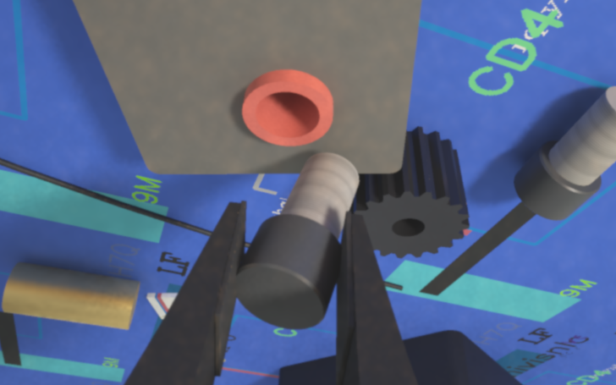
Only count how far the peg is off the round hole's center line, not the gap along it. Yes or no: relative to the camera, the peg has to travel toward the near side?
Yes
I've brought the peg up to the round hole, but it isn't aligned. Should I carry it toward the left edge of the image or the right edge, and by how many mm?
The left edge, 11 mm
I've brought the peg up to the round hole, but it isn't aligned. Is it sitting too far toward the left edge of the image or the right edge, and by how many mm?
The right edge, 11 mm
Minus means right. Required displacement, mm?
11 mm
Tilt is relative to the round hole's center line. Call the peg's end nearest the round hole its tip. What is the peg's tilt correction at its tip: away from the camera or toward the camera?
The tip needs 10° toward the camera.
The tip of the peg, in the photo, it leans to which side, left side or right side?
right
